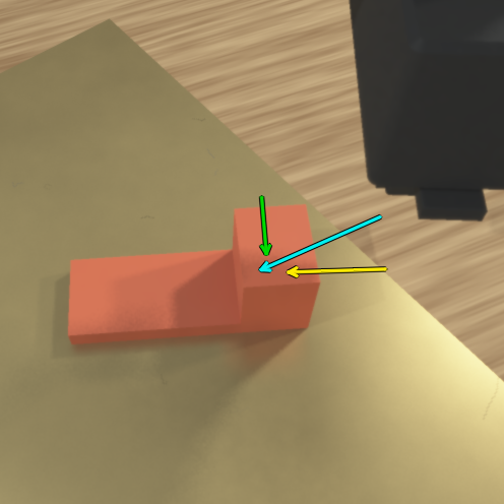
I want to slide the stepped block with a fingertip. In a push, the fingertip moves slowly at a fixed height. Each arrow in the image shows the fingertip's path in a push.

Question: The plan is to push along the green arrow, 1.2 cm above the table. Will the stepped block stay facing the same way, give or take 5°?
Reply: No
